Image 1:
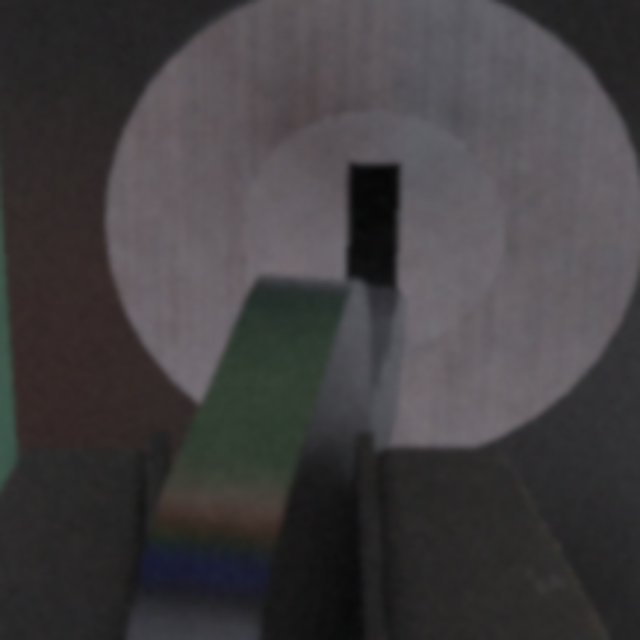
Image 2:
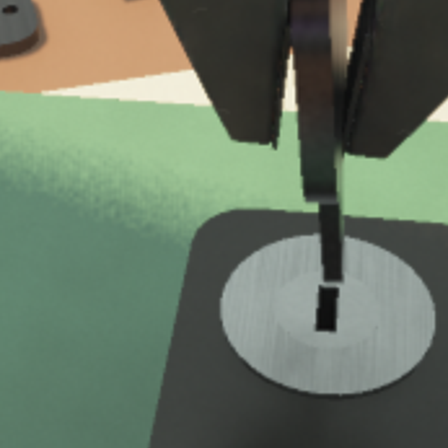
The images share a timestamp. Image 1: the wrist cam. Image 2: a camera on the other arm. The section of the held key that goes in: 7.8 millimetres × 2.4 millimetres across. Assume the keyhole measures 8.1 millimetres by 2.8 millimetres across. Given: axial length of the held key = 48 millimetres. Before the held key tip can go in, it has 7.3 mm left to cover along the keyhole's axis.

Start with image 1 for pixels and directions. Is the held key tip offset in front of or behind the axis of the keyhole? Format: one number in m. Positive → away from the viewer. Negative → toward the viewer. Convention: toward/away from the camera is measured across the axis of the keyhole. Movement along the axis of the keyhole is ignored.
0.001

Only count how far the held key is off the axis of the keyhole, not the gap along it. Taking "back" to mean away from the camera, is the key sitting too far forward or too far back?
too far back

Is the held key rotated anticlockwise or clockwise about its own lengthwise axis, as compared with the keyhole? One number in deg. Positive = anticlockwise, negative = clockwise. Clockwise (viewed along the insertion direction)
0

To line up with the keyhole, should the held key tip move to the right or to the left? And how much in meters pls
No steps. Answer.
0.001 m left

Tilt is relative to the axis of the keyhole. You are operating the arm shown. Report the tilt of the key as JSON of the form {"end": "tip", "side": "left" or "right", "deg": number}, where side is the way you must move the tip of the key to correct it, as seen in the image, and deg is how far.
{"end": "tip", "side": "left", "deg": 6}

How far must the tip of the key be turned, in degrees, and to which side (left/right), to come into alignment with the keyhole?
6 degrees, left

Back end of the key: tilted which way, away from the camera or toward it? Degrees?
Toward the camera, 2°

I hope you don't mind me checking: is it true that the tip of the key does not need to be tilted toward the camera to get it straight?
No

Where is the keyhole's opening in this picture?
[372, 234]

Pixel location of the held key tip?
[381, 316]

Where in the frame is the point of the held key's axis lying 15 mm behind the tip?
[339, 471]

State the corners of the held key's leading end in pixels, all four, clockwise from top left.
[357, 293], [406, 297], [405, 340], [356, 336]

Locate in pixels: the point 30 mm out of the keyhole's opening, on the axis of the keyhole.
[365, 569]

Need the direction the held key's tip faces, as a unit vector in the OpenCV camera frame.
[0.18, -0.40, 0.90]

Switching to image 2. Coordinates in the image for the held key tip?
[335, 276]

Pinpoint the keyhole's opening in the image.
[327, 308]

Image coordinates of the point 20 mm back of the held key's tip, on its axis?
[329, 148]

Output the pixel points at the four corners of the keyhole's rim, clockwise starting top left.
[318, 285], [339, 287], [336, 333], [314, 331]

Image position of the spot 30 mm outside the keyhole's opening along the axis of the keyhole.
[347, 127]

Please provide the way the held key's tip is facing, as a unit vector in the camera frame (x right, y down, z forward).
[0.13, 0.71, 0.69]

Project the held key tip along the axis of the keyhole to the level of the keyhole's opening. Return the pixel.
[330, 314]

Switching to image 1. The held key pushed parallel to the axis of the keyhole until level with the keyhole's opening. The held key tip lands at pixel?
[382, 252]
